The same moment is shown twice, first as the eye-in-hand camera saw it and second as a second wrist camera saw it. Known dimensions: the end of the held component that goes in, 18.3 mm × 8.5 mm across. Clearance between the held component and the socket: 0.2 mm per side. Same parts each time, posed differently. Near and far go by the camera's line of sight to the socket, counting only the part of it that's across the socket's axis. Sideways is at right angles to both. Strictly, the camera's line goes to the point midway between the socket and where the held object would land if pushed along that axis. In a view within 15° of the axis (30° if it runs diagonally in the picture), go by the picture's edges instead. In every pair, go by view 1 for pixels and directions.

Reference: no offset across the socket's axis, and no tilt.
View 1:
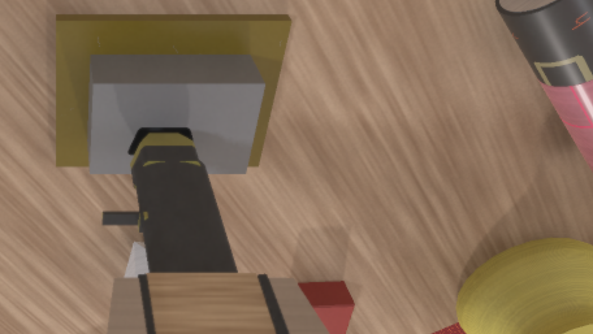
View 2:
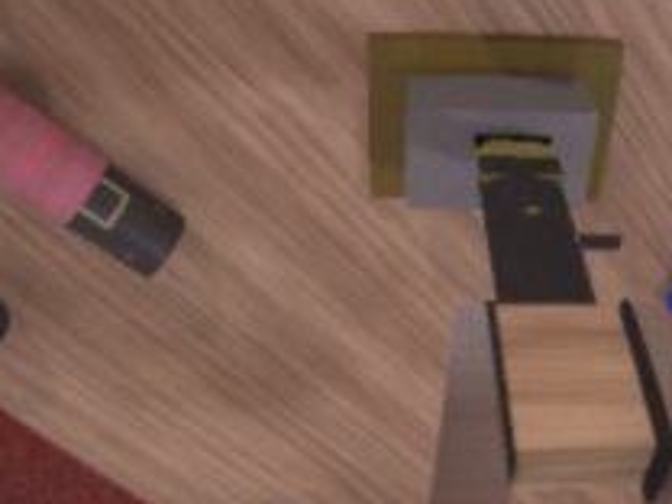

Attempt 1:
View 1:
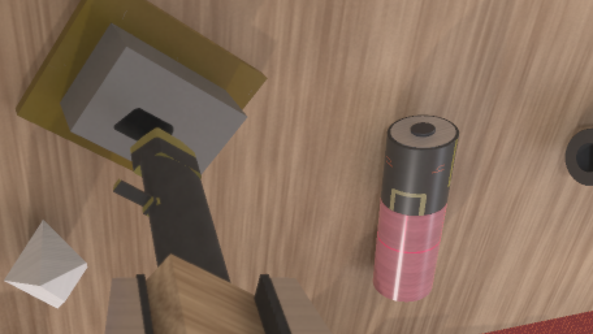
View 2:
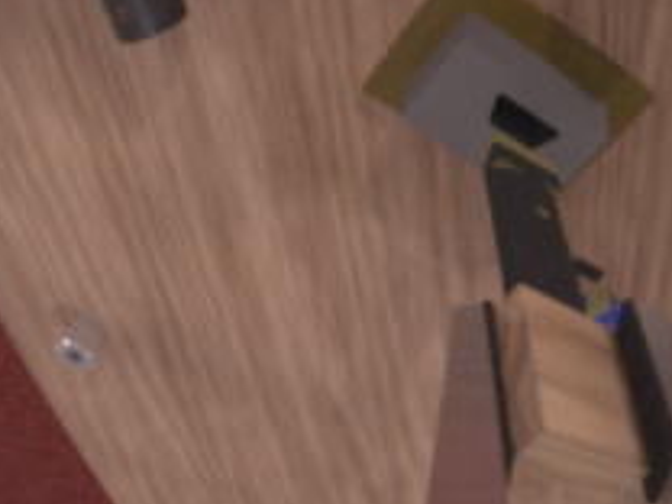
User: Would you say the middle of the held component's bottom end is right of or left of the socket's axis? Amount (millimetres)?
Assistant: 2.2 mm right
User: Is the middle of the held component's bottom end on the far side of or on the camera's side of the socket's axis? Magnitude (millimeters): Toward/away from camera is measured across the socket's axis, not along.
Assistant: 0.3 mm to the camera's side
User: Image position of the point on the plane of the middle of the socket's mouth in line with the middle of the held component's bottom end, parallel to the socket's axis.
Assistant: (153,124)

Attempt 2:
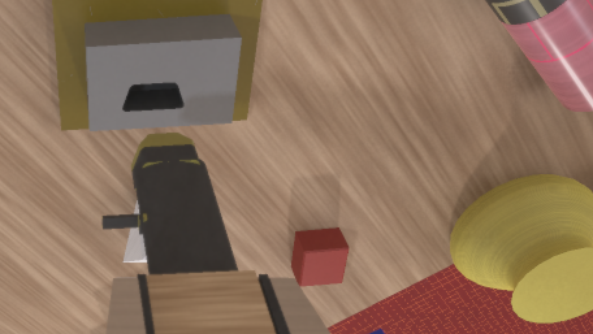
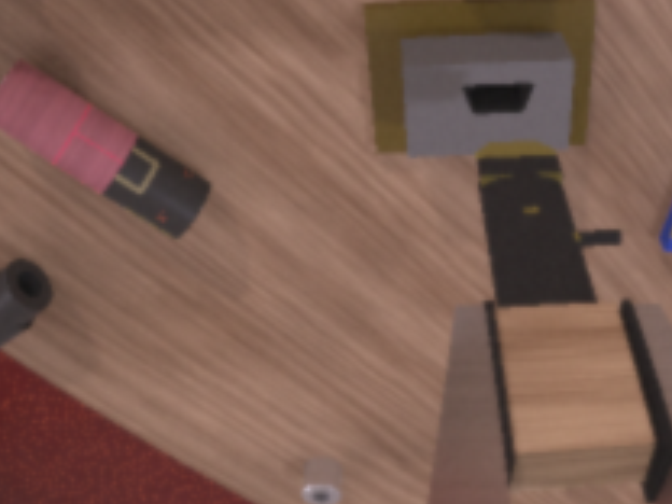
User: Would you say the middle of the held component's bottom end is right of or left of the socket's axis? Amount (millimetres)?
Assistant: 0.1 mm left
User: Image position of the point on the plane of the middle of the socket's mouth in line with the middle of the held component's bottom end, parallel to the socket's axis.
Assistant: (152,96)

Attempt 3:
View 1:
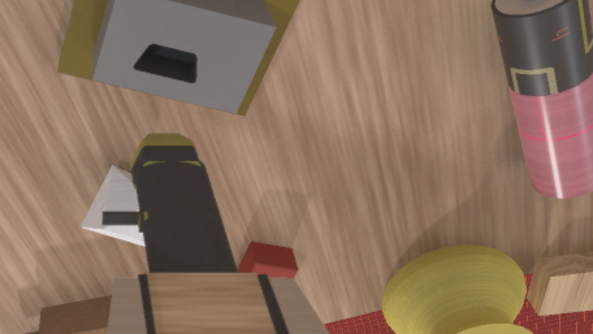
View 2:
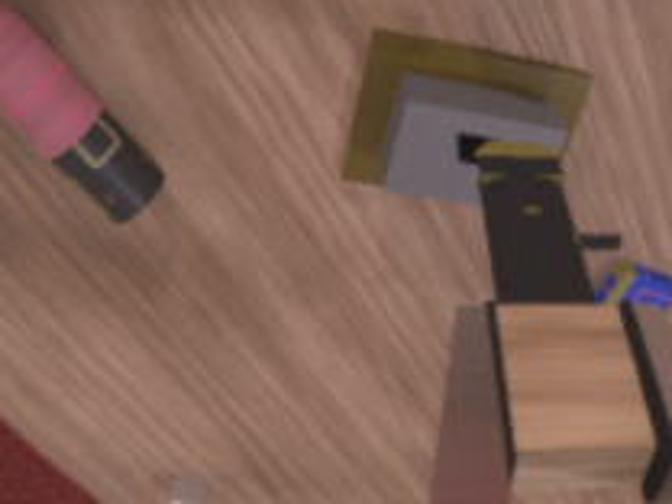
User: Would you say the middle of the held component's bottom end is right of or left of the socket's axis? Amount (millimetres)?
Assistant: 4.0 mm left
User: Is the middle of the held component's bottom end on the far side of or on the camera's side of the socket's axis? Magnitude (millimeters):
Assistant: 11.8 mm to the far side
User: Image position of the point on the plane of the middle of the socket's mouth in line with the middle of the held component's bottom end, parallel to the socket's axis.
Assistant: (159,102)

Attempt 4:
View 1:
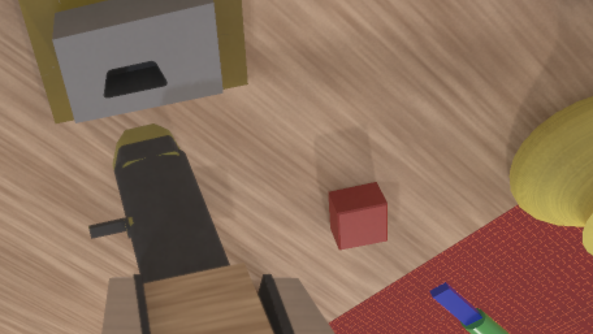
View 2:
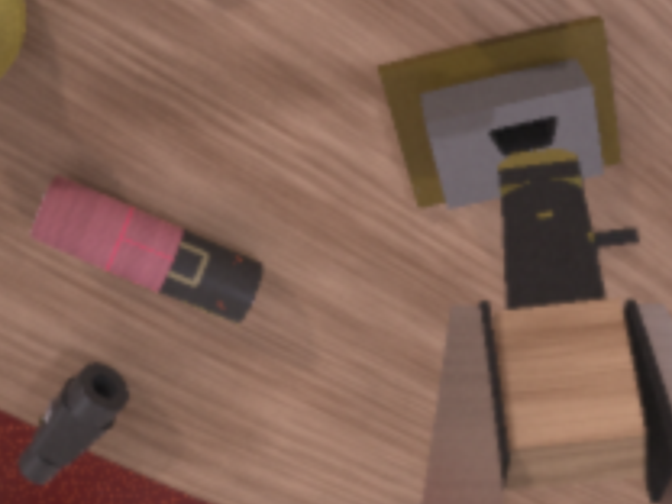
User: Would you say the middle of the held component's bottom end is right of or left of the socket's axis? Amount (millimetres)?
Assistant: 0.5 mm right
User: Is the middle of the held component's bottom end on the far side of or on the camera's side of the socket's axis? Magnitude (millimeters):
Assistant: 5.3 mm to the far side
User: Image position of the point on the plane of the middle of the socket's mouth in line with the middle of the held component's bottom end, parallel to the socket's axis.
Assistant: (136,95)
